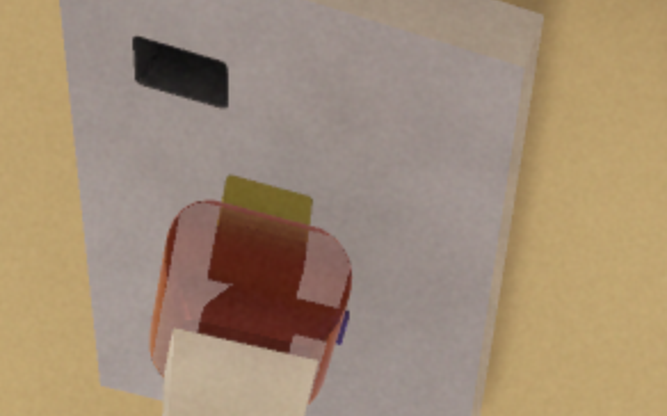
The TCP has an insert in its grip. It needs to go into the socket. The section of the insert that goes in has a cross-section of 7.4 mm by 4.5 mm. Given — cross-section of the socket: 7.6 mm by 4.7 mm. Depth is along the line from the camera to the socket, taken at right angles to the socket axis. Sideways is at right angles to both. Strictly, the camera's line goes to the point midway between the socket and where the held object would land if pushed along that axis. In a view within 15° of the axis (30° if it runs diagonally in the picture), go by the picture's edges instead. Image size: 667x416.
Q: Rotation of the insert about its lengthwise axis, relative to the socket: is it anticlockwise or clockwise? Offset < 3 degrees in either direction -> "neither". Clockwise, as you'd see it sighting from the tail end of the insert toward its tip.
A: clockwise
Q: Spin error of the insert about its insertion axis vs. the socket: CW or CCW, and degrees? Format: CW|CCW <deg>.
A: CW 9
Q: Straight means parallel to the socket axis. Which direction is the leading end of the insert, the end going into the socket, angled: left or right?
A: left
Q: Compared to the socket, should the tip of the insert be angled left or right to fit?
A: Right.
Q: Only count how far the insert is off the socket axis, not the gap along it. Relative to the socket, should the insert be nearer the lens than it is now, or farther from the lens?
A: Nearer
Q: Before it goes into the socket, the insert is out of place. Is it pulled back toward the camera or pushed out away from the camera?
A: Pushed out
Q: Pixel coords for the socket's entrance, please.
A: [181, 73]
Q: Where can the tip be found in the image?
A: [266, 202]
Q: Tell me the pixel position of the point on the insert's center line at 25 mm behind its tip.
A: [236, 400]
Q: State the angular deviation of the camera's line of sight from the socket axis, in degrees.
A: 40 degrees
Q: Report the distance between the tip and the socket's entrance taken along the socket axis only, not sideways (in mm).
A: 4.9 mm
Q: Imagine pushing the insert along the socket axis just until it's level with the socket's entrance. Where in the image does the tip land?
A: [282, 172]
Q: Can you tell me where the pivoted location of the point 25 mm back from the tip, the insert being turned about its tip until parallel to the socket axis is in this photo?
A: [170, 386]
